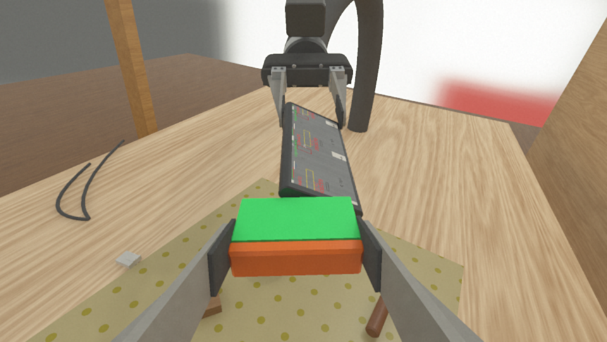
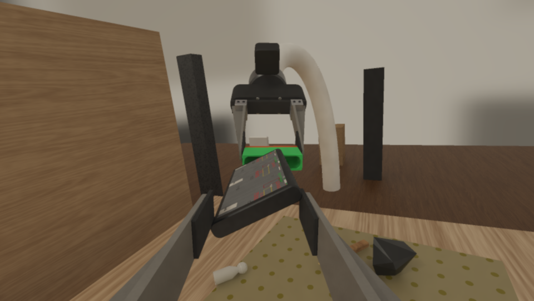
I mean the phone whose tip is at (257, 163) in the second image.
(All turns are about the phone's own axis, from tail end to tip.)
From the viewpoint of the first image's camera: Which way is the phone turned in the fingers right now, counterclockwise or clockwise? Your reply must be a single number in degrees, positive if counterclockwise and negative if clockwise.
-26

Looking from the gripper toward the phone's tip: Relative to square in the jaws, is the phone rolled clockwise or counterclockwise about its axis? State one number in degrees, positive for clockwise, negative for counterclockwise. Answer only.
-26

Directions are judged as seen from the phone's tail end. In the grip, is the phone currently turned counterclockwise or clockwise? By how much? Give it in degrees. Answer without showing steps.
Counterclockwise, 26 degrees

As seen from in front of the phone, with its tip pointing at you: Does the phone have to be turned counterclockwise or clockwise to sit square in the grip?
Counterclockwise
